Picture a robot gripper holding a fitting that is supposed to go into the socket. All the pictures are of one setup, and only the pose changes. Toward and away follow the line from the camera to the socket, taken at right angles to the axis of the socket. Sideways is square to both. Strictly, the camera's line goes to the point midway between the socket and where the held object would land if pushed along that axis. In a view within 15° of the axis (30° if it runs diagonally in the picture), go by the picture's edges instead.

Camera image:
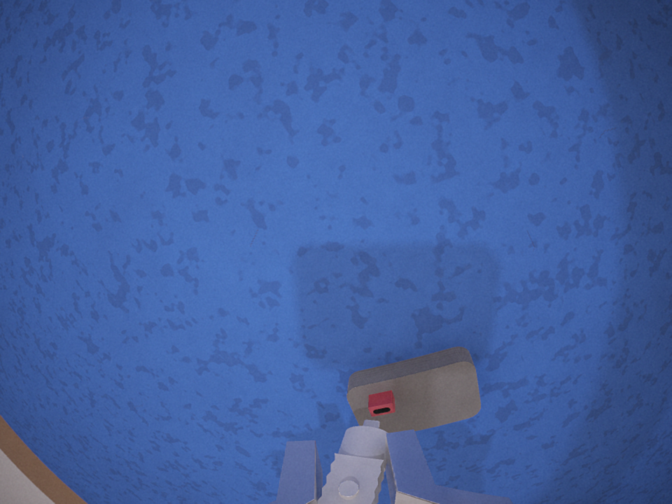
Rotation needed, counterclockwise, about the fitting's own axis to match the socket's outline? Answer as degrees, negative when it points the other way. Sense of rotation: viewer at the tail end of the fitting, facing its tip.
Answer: 14

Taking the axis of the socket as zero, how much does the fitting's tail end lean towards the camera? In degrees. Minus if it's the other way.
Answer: -2

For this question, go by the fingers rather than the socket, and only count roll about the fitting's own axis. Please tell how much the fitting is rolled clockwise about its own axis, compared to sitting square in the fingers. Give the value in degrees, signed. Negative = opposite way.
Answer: -1

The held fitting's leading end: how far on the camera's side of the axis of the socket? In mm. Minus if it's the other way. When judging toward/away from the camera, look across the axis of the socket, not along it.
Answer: 3.0

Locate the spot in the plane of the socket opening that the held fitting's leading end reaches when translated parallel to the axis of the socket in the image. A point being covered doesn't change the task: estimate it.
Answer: (372, 405)

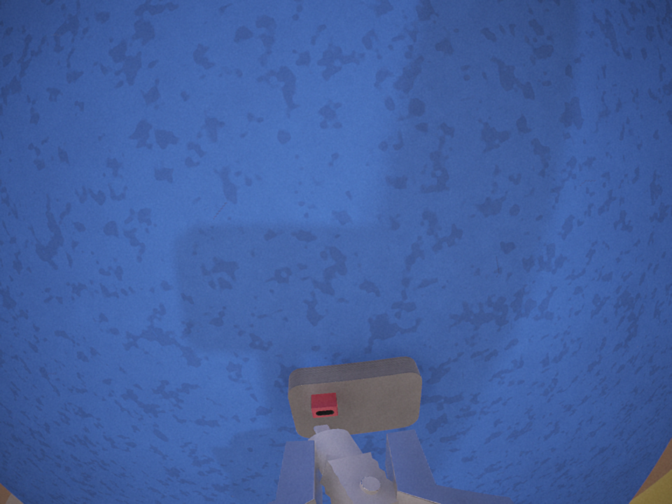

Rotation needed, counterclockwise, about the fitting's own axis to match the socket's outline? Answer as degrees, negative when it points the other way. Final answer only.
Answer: 20

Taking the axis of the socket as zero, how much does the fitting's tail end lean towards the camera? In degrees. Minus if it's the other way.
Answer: 2

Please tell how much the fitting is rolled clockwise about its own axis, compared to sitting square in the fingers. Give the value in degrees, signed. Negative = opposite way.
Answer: 20

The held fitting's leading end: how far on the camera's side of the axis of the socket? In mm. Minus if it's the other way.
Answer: -0.7

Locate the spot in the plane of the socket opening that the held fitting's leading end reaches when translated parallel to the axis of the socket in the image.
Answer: (320, 414)

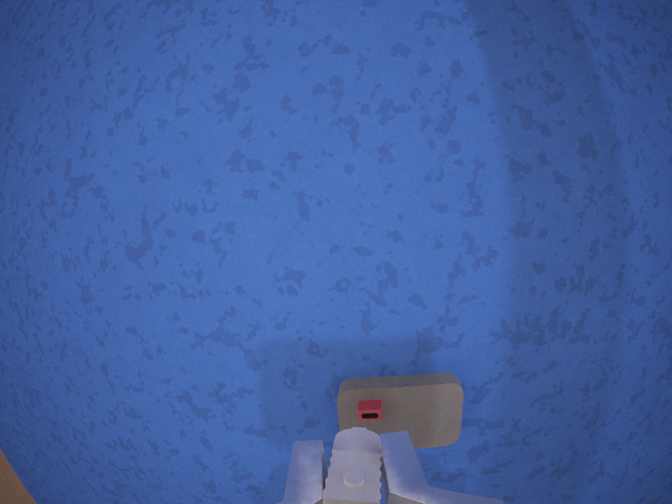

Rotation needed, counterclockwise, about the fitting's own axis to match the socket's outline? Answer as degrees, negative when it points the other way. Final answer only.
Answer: 7

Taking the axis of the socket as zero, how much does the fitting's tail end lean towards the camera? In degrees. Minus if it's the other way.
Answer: 0

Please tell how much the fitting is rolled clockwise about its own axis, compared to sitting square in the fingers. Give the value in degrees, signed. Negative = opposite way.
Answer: 8

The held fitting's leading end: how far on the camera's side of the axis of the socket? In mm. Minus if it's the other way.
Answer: 0.9

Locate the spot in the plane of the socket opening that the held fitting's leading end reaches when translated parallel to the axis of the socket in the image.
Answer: (360, 413)

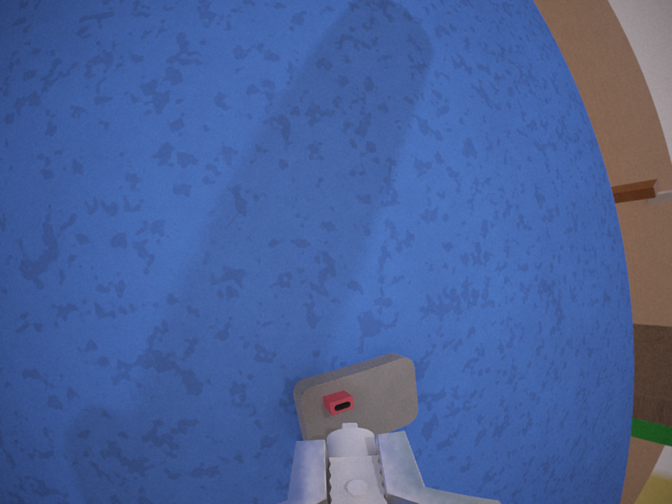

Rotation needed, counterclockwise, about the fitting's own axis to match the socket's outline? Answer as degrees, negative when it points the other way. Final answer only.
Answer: 4

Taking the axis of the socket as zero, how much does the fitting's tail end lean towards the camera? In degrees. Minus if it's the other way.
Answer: -2

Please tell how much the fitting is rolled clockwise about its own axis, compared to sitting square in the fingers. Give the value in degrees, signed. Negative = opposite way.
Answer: 4

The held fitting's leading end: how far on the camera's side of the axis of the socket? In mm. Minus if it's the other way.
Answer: -3.1

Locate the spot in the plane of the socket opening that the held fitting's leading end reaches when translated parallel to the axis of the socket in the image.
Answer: (341, 417)

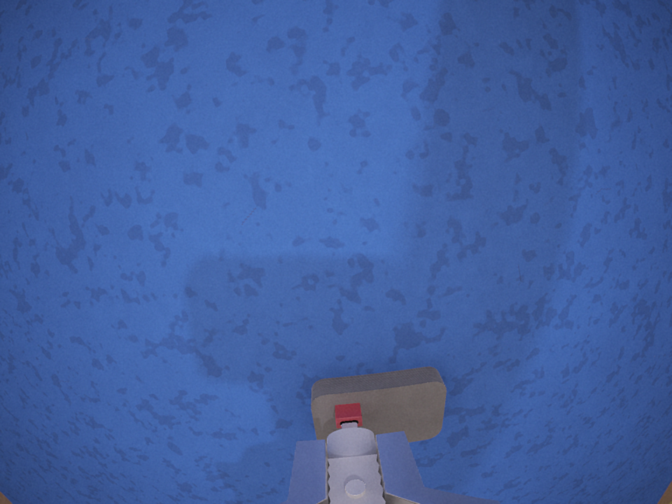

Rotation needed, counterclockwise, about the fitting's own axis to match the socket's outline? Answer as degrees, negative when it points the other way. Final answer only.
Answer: 0

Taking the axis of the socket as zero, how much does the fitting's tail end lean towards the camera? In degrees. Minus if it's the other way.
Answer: 0

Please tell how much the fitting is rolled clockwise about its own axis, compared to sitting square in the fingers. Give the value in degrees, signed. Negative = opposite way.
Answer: 0

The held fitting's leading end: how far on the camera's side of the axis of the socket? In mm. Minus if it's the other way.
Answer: 0.0

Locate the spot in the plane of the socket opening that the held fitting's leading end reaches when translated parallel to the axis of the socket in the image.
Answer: (349, 423)

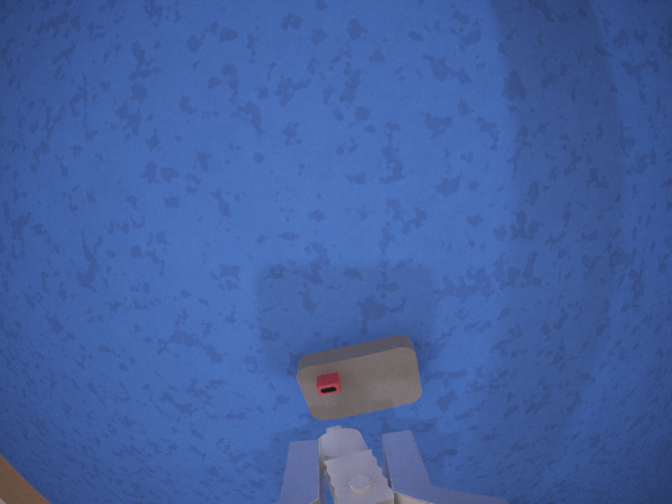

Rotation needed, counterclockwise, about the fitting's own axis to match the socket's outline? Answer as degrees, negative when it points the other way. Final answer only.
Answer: 9

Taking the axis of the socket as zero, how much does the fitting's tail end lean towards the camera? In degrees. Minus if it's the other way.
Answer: 6

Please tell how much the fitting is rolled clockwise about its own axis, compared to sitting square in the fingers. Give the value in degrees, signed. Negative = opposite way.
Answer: 0

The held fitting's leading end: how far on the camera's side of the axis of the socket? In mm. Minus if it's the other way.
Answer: 0.5

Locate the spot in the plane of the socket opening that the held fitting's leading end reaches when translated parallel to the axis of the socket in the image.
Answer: (333, 389)
